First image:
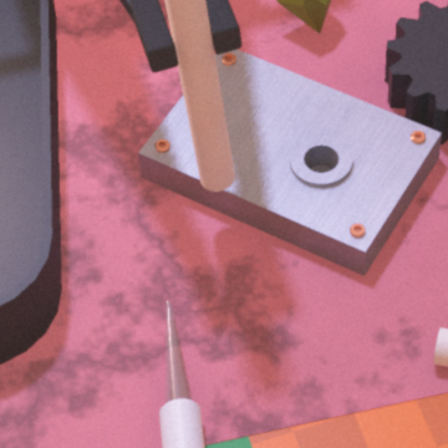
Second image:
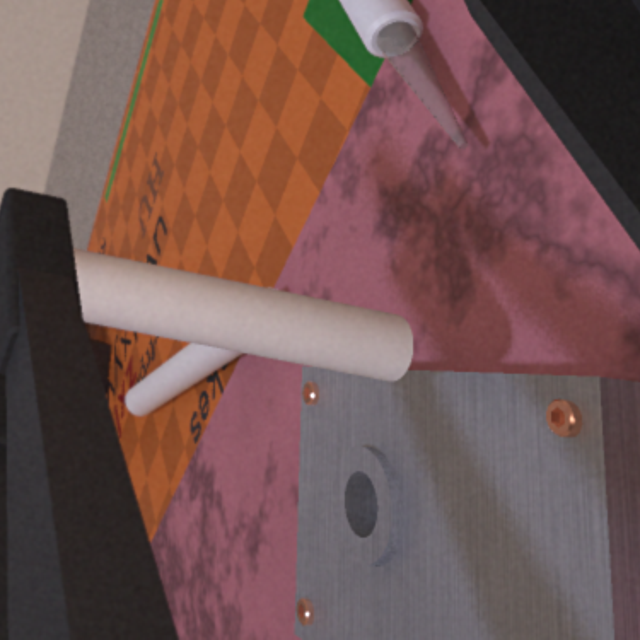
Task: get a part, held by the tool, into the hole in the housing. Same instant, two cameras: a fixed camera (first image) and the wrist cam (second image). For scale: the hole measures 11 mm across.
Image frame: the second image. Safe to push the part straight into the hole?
Not yet. Swing the part's tail end 3.1 degrees toward the bottom of the picture and 2.7 degrees away from the viewer, pivoting on its tip. Move the part 25.8 mm toward the bottom of the picture and 22.1 mm away from the viewer. Then guide it straight in.
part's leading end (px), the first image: x=217, y=177
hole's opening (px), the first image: x=321, y=158
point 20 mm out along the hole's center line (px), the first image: x=321, y=117
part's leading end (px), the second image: x=392, y=347
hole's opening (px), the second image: x=360, y=504
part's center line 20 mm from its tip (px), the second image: x=276, y=324
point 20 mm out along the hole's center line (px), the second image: x=252, y=491
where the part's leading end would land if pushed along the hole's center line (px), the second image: x=434, y=353
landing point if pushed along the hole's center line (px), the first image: x=218, y=191

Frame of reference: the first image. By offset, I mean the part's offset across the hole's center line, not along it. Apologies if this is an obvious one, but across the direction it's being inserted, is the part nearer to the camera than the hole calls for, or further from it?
nearer

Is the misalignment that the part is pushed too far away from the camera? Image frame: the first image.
No
